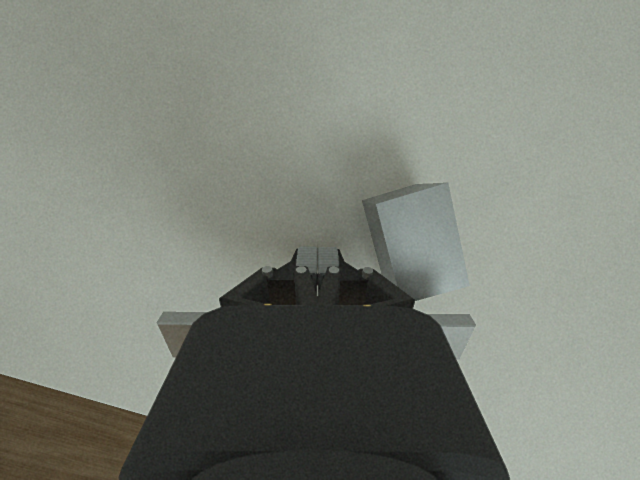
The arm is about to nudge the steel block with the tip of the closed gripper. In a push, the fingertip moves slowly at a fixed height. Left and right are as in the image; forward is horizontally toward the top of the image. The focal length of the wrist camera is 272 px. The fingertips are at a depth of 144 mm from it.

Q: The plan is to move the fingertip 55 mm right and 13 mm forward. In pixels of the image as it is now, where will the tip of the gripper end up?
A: [423, 238]

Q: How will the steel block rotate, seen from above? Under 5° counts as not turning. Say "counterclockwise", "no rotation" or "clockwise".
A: counterclockwise

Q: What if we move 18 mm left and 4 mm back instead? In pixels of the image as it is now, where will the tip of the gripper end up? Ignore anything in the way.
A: [283, 269]

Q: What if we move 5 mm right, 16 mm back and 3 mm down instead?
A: [327, 290]

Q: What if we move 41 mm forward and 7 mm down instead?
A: [317, 183]

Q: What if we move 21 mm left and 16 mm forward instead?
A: [277, 232]

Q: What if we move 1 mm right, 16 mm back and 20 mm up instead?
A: [320, 307]
